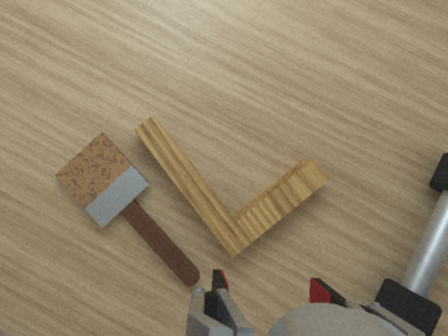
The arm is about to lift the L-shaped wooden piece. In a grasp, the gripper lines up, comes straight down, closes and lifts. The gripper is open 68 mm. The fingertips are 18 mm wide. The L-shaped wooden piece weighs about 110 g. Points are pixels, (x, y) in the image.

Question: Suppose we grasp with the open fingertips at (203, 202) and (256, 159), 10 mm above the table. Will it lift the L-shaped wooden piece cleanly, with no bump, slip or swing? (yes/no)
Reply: no
